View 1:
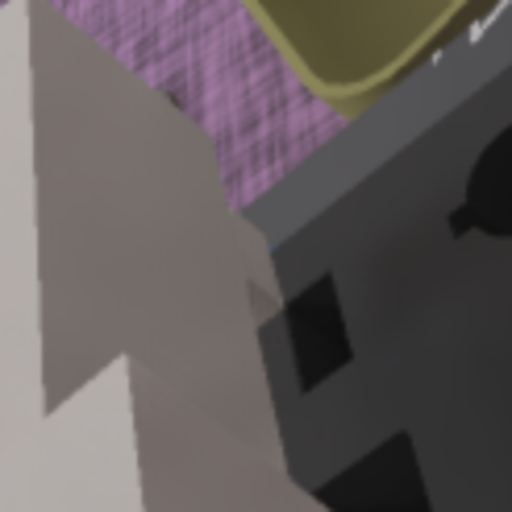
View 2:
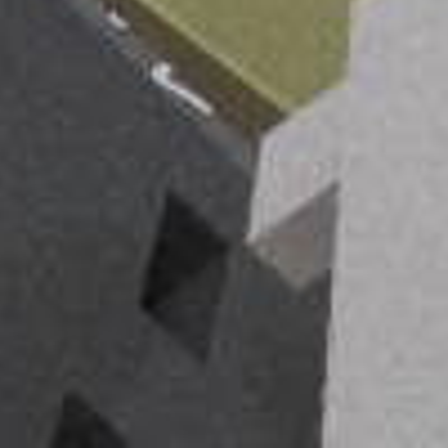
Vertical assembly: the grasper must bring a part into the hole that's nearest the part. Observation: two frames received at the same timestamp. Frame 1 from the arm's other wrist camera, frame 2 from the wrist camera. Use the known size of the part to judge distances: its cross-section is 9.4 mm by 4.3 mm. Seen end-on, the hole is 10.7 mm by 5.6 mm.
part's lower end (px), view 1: [255, 283]
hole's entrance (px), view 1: [316, 329]
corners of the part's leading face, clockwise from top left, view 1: [229, 262], [264, 234], [284, 306], [247, 336]
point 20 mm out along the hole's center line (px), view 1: [150, 200]
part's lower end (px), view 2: [279, 212]
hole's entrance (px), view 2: [189, 275]
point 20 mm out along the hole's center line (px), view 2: [439, 95]
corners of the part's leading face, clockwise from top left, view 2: [262, 136], [310, 182], [297, 291], [246, 243]
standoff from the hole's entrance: 0.0075 m
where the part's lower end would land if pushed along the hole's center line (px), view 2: [188, 277]
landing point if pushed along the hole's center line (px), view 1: [316, 331]
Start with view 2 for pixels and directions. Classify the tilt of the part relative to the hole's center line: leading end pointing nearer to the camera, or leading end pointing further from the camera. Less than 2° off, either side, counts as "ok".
ok
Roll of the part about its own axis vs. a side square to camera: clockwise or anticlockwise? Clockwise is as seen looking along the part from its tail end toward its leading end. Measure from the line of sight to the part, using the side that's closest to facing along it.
anticlockwise
